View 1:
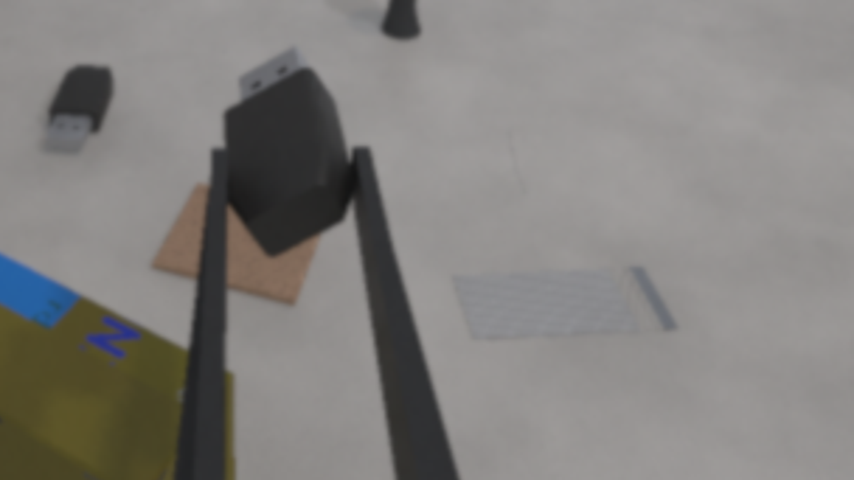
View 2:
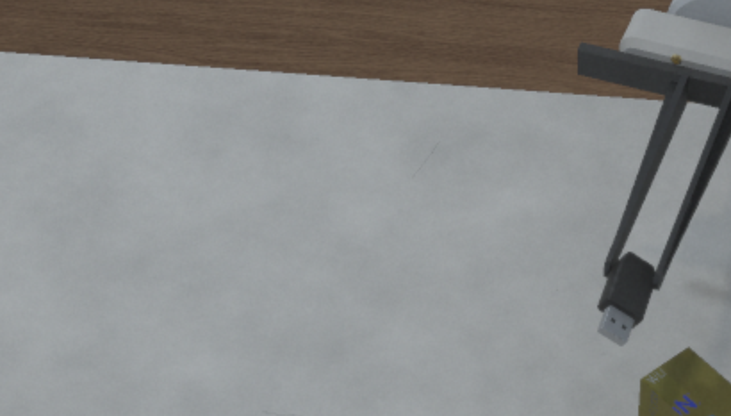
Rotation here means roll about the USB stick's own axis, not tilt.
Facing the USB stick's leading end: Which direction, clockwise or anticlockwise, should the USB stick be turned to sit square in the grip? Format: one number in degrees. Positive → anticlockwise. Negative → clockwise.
31.2
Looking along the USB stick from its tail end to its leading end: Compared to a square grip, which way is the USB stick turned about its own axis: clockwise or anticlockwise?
anticlockwise
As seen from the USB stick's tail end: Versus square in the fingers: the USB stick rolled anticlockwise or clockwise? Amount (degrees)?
31.2° anticlockwise
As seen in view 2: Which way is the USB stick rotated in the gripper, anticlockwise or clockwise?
clockwise
